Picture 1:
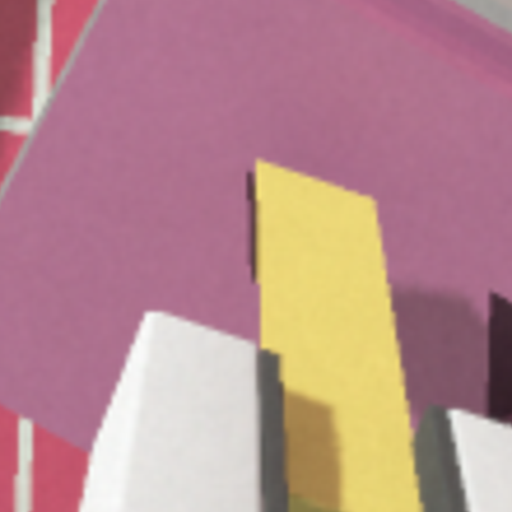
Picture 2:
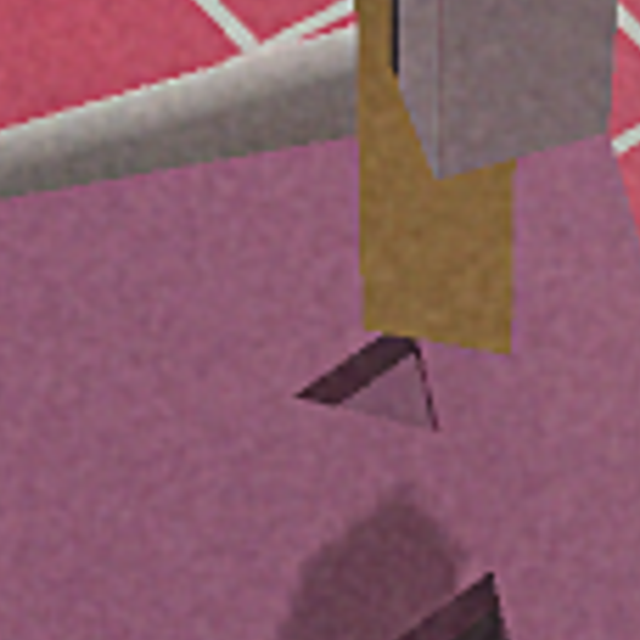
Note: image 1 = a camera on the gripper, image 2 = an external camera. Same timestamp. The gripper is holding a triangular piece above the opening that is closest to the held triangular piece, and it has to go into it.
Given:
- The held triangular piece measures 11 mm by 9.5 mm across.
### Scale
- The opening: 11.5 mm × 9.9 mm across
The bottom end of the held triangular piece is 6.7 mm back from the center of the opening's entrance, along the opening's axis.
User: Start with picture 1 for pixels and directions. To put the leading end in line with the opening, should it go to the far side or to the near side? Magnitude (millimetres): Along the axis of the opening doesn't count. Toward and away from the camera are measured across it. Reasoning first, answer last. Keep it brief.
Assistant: Picture 1: leading end at (302, 209), opening at (284, 228)
Picture 2: leading end at (445, 307), opening at (380, 380)
Let g be the gap along the axis, d the offset away from picture 1's camera, and s the offset to the right in picture 1
s ≈ 0.9 mm
In picture 1 it looks -2.1 mm out along the axis: 0.39 g + 0.92 d - 0.01 s = -2.1
In picture 2 it looks 4.7 mm out along the axis: 0.65 g - 0.21 d - 0.74 s = 4.7
Solving: g = 6.6 mm, d = -5.1 mm
So: 5.1 mm to the far side

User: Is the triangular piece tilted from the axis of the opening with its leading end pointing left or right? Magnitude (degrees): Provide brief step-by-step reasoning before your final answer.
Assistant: Leading end at (302, 209)
30 mm back along its center line: (315, 376)
If it were straight, that would be at (250, 355)
The difference has a component of 67.7 px right
At about 13.56 px/mm, that's 67.7 / 13.56 = 5.0 mm
Its tail end leans asin(5.0 / 30) = 10° that way, so its leading end points left
So: 10° left

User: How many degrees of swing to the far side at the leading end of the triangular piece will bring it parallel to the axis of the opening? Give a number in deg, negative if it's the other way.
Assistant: 0

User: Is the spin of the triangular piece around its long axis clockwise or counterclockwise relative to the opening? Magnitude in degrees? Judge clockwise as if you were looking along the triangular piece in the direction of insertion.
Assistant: 7° counterclockwise
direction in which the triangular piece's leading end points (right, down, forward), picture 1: [0.00, -0.40, 0.92]
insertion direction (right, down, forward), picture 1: [0.16, -0.35, 0.92]
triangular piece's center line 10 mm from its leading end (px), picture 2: (445, 232)
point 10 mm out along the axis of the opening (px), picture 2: (371, 290)
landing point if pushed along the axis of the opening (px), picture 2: (450, 367)
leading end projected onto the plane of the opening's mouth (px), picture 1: (311, 182)

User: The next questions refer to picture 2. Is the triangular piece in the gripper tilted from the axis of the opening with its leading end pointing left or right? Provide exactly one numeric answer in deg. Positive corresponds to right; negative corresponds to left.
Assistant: -3

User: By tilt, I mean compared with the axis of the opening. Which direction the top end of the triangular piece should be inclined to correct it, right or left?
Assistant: It should be inclined to the left.
